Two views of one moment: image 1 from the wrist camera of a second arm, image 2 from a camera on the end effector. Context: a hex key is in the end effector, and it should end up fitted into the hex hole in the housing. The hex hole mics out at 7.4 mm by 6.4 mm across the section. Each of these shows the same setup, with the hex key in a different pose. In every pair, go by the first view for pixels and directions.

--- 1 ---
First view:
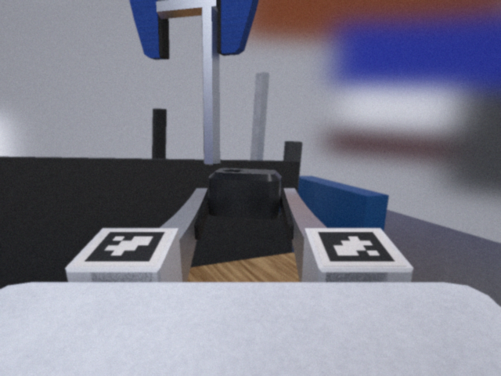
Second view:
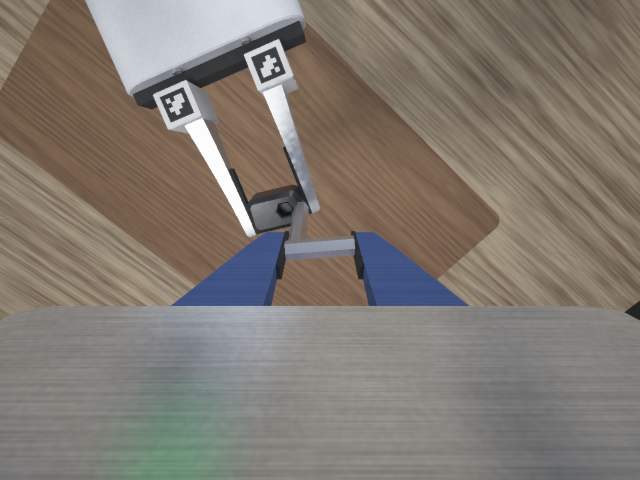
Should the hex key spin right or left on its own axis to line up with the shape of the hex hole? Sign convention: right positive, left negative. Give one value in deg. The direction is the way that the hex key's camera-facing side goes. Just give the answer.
+9
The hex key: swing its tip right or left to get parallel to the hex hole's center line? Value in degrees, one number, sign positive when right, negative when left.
-1
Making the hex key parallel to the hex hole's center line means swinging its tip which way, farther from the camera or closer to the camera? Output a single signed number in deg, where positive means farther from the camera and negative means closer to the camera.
0
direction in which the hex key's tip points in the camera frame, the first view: [-0.01, 0.98, 0.18]

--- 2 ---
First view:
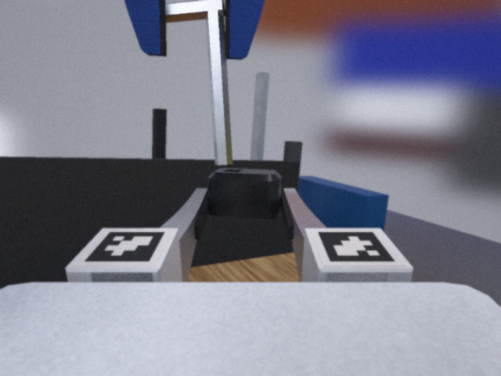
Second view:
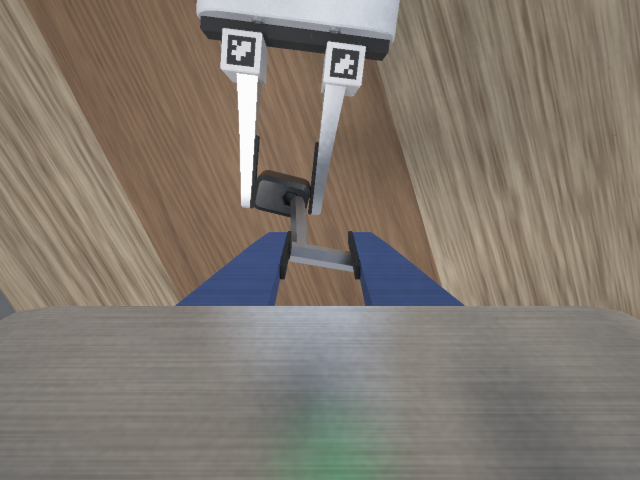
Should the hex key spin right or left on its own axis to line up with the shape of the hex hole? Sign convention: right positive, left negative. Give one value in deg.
-2
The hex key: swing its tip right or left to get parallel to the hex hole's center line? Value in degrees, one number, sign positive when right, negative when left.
-4
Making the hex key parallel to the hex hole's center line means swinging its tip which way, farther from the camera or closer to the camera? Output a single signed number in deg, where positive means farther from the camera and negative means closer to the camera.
+3
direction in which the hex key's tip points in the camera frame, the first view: [0.05, 0.99, 0.13]

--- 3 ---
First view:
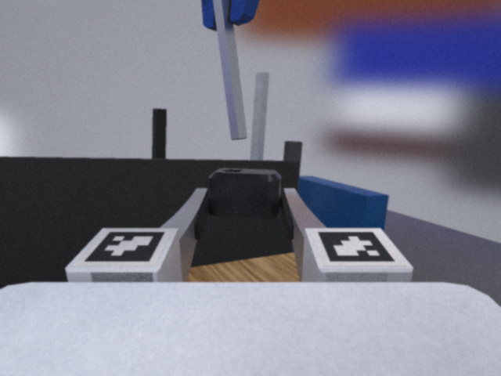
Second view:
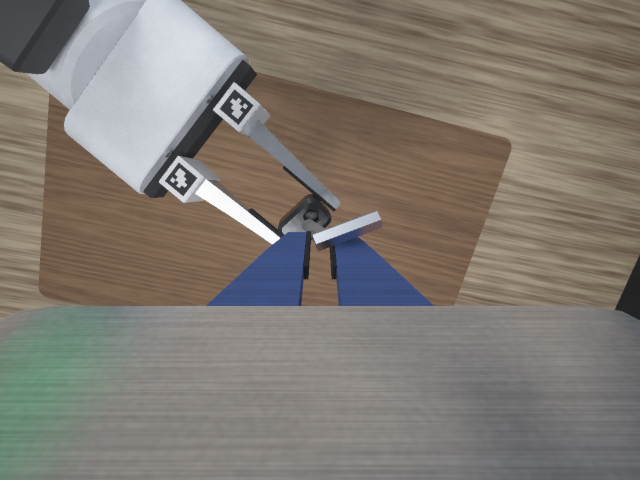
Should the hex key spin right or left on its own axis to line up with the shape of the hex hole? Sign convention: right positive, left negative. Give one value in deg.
+23
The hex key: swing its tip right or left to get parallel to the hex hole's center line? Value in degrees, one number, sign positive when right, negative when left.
-8
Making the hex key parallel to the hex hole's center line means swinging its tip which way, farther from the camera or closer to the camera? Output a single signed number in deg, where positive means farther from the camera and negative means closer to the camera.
-1
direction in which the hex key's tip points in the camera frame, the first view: [0.12, 0.97, 0.21]

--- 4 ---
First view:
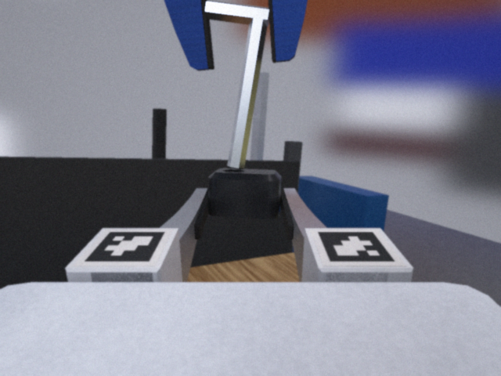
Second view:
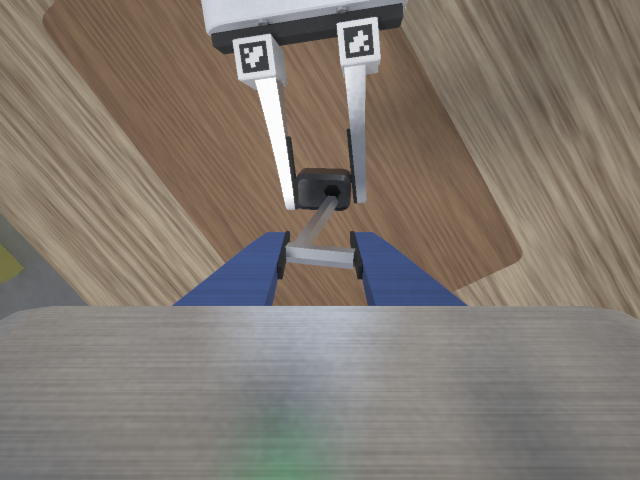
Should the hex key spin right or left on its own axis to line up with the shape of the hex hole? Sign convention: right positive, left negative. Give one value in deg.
-1
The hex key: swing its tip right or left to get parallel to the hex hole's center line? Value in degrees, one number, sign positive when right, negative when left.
+8
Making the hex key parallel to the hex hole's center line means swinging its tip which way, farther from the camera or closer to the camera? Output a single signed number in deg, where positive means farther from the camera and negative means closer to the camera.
+1
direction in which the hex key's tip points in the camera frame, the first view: [-0.16, 0.97, 0.15]

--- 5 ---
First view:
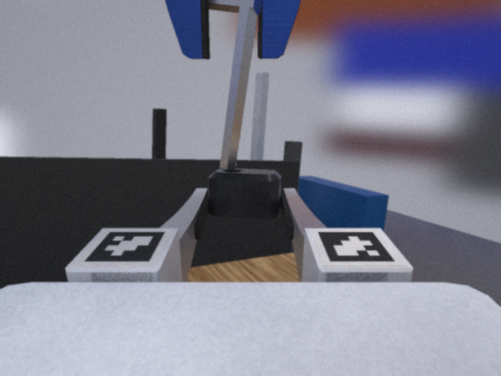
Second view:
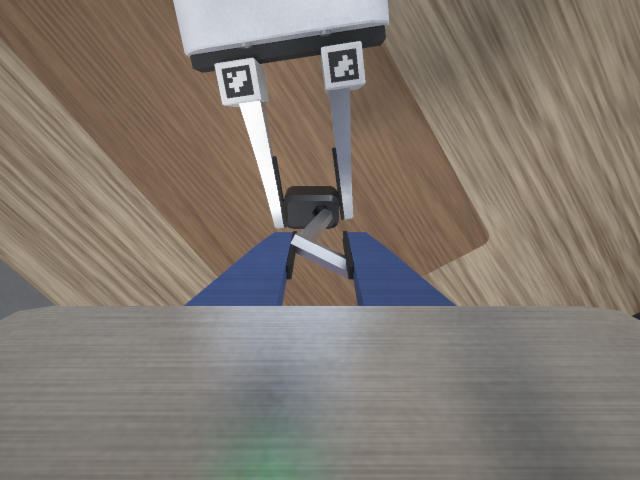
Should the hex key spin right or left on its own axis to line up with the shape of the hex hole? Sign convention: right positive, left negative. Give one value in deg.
+24
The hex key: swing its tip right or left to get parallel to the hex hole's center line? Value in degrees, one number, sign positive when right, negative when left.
+7
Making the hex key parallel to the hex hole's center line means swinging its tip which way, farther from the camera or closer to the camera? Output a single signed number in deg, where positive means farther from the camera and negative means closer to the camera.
-13
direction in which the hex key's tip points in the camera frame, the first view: [-0.15, 0.91, 0.39]
